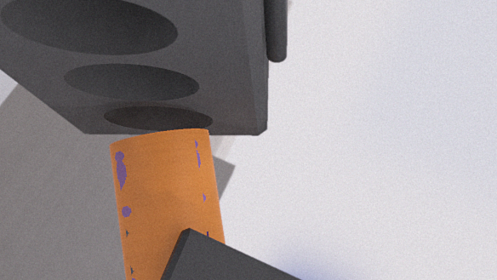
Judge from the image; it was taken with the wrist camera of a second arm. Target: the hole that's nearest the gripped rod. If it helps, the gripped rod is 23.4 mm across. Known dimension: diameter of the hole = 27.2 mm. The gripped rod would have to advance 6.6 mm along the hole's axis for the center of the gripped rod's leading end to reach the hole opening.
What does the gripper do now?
Tilt the gripped rod's back end 11.4° to the left and 3.7° toward the viewer, pivoting on its tip. Shift the gripped rod 8 mm away from the viewer. Then push it straight in.
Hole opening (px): (159, 119)
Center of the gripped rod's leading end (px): (159, 138)
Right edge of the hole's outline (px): (213, 122)
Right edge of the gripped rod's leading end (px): (208, 131)
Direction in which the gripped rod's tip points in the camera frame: [-0.18, -0.97, 0.17]
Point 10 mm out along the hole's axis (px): (156, 158)
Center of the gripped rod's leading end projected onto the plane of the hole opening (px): (161, 112)
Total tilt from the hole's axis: 11.9°
